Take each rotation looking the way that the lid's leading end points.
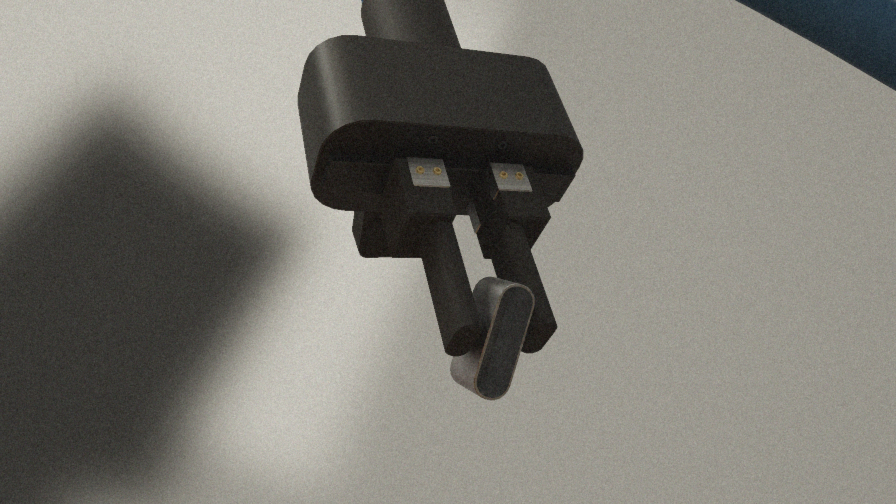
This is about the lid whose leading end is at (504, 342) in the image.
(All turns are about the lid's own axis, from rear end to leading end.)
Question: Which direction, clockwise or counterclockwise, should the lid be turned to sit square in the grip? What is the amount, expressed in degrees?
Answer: 16° clockwise
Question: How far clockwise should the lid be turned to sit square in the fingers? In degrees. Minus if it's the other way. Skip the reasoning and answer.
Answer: +16
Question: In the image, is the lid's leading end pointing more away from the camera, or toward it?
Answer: toward
